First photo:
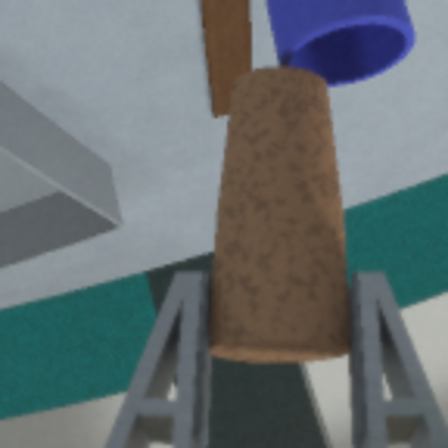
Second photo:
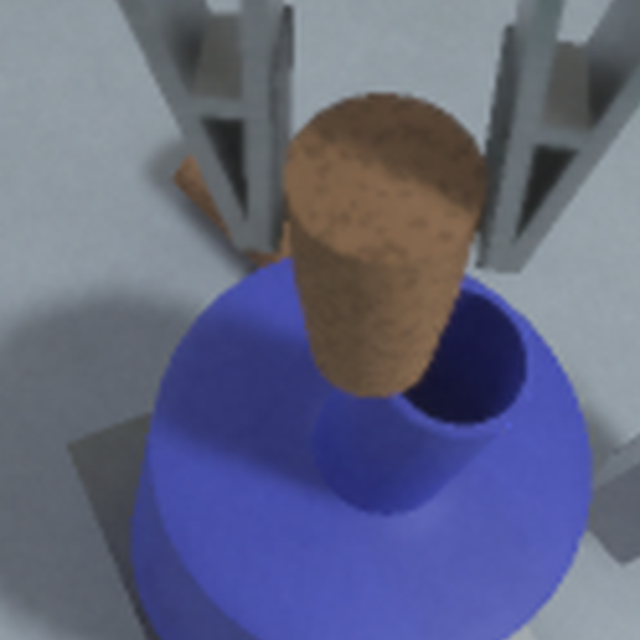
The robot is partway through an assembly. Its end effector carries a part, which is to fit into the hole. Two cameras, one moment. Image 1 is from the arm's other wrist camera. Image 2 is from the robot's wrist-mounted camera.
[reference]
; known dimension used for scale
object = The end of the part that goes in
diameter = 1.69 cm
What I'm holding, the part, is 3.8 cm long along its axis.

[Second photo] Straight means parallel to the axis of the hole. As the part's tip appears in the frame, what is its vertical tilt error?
Tip tilted down

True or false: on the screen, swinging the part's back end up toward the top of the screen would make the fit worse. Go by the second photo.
True

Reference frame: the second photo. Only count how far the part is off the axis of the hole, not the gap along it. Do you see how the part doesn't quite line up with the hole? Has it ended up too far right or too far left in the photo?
It's ended up too far left.

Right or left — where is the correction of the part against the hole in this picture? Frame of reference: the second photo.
Right

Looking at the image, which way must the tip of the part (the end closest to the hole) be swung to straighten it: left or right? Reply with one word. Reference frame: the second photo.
left
